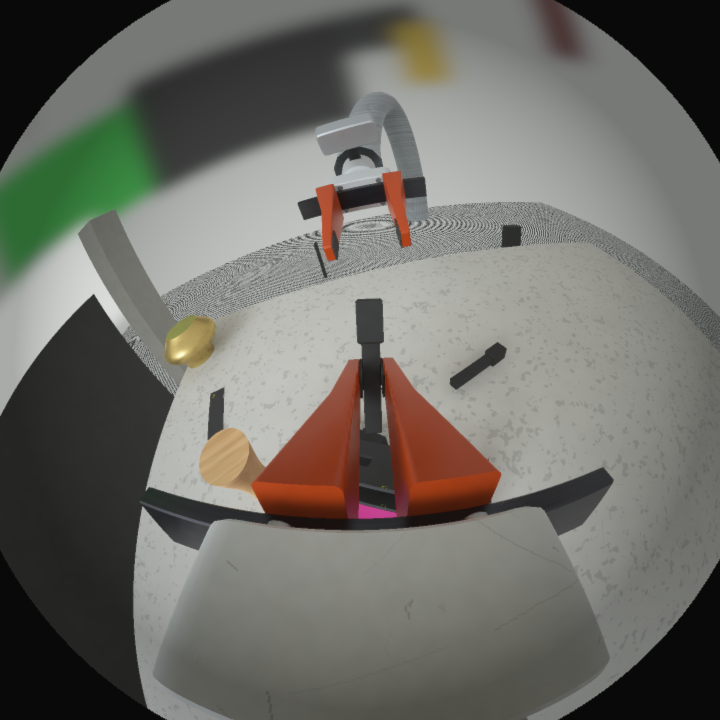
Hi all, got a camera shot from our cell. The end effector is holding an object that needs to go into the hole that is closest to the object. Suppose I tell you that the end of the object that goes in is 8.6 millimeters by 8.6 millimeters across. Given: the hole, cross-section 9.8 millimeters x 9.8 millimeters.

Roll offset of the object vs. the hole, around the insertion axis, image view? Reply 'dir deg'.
ccw 20.6

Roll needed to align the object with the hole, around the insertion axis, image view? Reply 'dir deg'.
cw 20.6

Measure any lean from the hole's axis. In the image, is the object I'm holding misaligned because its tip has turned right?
Yes

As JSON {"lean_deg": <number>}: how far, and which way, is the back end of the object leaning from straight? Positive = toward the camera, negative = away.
{"lean_deg": -3.7}

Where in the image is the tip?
(373, 429)

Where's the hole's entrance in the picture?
(362, 459)

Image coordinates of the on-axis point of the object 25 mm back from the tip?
(372, 383)

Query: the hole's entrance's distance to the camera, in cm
14.5 cm

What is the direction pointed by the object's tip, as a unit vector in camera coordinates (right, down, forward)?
[0.04, 0.98, 0.21]

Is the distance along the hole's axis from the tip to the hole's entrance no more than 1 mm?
no

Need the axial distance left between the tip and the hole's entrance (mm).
20.3

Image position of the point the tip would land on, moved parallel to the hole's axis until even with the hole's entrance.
(373, 459)

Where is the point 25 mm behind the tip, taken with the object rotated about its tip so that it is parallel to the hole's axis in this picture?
(373, 384)
